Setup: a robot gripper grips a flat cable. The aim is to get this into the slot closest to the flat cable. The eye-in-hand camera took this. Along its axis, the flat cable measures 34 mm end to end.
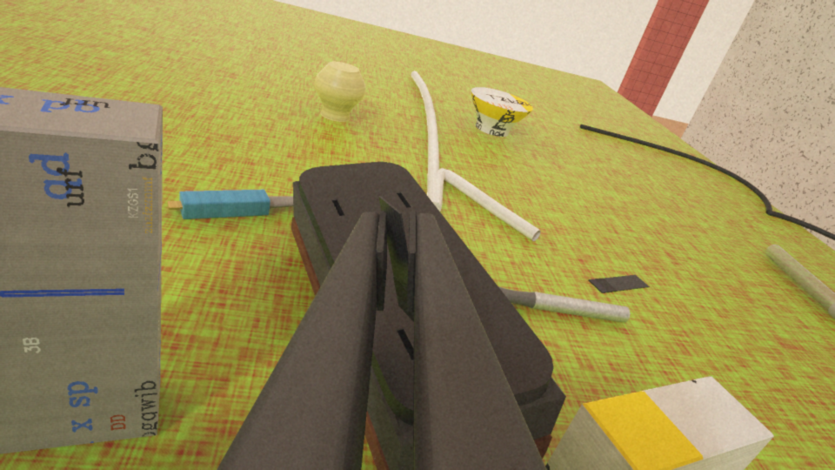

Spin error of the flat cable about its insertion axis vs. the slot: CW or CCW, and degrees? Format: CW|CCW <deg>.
CCW 9.5
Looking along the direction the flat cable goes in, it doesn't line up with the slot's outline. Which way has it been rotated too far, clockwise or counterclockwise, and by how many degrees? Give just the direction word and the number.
counterclockwise 9.5
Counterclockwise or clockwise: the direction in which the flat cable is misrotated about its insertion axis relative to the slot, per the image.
counterclockwise
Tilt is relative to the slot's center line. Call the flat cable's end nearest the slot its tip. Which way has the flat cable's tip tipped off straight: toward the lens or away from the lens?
Away from the lens, by 1.7°.
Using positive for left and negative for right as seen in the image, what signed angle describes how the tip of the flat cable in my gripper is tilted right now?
-12.9°
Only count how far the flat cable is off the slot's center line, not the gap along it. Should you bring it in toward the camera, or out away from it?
In toward the camera
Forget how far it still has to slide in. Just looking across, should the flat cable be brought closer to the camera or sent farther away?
closer
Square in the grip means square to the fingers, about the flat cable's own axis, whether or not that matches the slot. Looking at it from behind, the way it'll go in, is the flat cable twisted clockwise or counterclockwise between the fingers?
counterclockwise
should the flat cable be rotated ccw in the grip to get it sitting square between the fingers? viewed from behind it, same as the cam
no
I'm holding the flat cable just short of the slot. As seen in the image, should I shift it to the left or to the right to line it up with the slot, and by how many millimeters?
To the right, 0.6 mm
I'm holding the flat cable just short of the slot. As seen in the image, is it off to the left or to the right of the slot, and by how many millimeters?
To the left, 0.6 mm
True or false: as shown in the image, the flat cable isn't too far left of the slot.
False
